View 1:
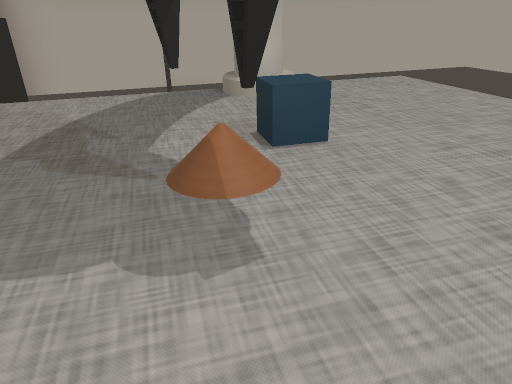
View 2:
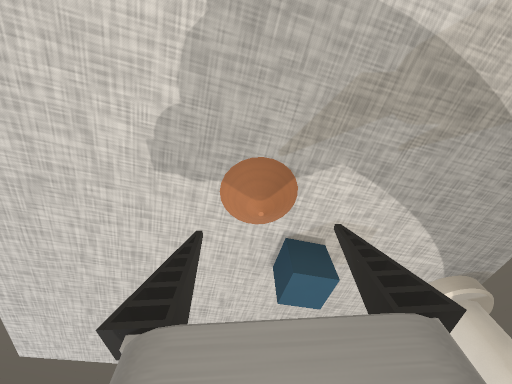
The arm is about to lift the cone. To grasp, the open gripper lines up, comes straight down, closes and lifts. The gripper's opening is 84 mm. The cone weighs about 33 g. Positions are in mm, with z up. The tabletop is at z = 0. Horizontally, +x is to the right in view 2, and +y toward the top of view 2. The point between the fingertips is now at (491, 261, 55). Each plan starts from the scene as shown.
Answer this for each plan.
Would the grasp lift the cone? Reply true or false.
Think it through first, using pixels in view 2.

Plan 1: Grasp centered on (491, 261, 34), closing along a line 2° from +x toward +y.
Open fingertips: (207, 213) and (324, 208)
Their height above the table: 34 mm
Way in: clear.
Between the pads: nothing. They close 7 mm short of it.
Answer: false

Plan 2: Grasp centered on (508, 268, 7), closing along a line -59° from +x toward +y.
Open fingertips: (257, 140) and (305, 218)
Their height above the table: 7 mm
Way in: clear.
The fingers overlap it by 4 mm from their tips.
They meet a corner or a slope.
That's too steep for friction to hold.
Answer: false
